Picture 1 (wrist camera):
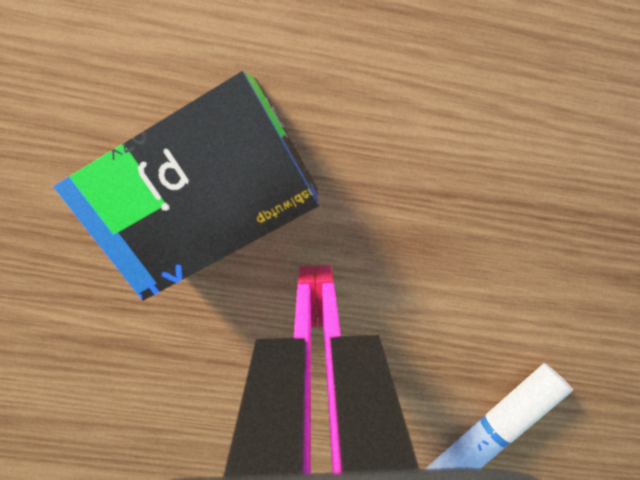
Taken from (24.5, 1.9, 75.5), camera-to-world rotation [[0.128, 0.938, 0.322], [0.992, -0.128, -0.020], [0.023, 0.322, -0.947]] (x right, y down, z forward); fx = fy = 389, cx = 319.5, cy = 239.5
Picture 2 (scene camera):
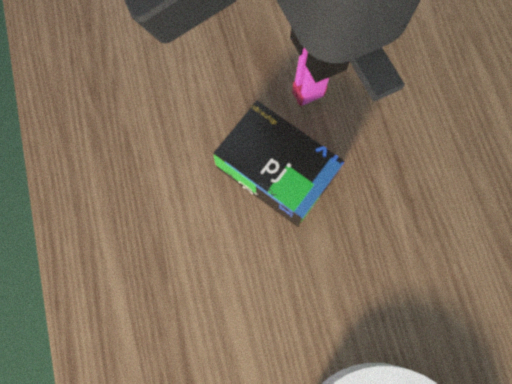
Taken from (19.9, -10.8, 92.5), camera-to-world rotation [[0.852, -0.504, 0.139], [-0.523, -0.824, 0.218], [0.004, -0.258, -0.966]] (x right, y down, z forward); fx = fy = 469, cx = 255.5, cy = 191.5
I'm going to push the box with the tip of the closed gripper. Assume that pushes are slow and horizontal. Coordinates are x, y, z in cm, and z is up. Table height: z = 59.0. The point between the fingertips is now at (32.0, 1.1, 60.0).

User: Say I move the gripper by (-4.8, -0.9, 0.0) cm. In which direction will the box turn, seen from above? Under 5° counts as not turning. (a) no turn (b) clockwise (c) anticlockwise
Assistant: c

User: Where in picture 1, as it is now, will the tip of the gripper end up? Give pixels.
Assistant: (279, 182)

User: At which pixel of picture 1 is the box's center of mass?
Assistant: (201, 187)

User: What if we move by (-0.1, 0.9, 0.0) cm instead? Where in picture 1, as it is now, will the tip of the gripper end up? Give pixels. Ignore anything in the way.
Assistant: (335, 283)
